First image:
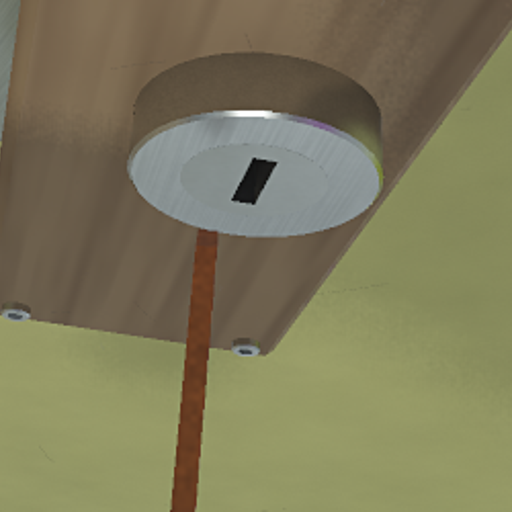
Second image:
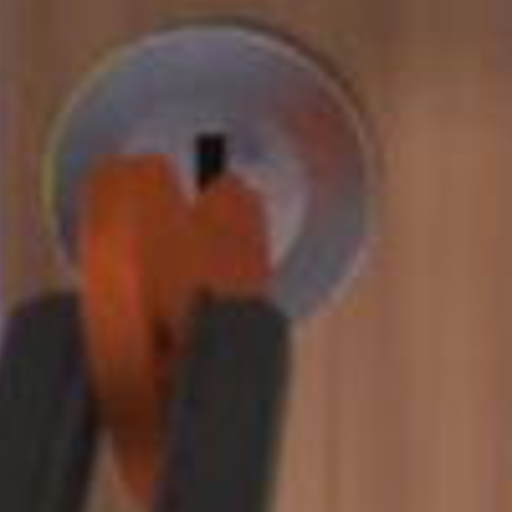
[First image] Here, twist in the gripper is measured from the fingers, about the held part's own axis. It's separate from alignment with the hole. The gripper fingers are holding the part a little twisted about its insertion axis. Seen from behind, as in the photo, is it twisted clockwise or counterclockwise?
Counterclockwise
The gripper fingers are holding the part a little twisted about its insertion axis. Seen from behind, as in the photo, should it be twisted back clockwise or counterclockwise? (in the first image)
Clockwise
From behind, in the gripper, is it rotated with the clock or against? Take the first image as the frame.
against
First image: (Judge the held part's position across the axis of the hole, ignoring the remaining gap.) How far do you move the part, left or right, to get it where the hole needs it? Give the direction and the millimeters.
4 mm right
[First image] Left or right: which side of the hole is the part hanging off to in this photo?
left
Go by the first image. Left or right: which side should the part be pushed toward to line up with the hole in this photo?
right
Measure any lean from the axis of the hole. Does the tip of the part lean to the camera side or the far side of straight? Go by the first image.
It leans to the camera side, by 2.0°.
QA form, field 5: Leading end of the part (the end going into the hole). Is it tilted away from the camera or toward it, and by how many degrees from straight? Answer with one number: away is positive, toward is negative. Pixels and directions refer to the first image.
-2.0°
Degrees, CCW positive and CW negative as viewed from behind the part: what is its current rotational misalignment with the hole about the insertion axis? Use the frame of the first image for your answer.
11.0°
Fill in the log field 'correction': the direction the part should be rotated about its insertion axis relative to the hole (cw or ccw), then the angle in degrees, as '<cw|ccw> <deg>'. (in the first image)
cw 11.0
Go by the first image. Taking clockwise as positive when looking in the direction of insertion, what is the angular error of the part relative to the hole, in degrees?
-11.0°
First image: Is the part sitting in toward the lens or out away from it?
in
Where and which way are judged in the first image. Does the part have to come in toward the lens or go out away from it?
out
